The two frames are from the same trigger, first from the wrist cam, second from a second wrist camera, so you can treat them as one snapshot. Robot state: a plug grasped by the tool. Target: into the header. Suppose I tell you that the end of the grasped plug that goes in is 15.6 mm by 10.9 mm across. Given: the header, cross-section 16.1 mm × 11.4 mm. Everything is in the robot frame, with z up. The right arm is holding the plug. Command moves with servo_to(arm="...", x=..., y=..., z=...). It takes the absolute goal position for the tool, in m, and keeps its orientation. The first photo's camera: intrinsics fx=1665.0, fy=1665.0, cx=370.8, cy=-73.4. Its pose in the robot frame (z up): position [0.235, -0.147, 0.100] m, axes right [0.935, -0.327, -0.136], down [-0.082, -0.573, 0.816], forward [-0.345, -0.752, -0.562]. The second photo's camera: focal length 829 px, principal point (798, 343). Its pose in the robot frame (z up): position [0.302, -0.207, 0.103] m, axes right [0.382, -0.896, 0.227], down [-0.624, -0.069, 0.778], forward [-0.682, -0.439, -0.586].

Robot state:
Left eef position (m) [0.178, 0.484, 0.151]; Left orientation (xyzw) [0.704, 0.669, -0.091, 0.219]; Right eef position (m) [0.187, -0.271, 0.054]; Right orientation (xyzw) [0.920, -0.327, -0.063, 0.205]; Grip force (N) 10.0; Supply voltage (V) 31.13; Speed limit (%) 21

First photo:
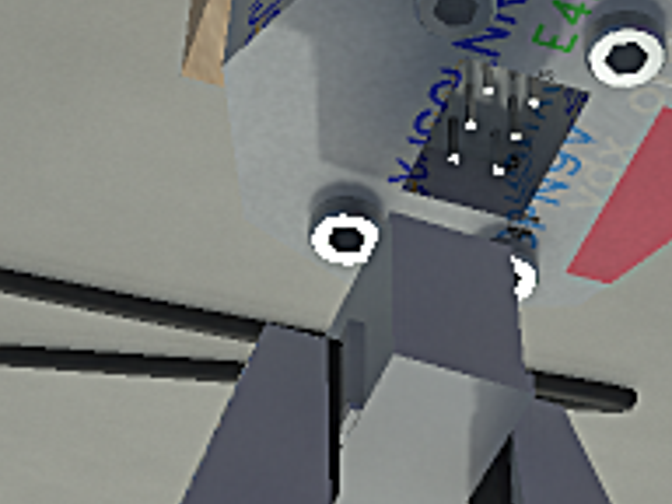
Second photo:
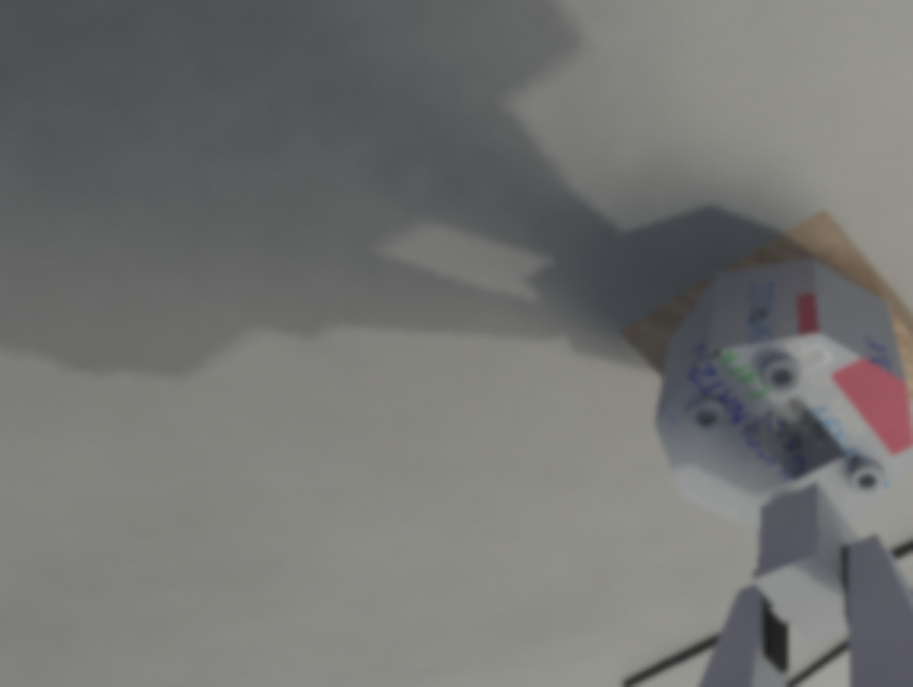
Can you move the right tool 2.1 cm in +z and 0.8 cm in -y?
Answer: servo_to(arm="right", x=0.187, y=-0.279, z=0.075)
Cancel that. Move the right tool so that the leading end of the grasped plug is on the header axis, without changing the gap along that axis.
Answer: servo_to(arm="right", x=0.196, y=-0.266, z=0.050)
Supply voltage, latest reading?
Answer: 31.13 V
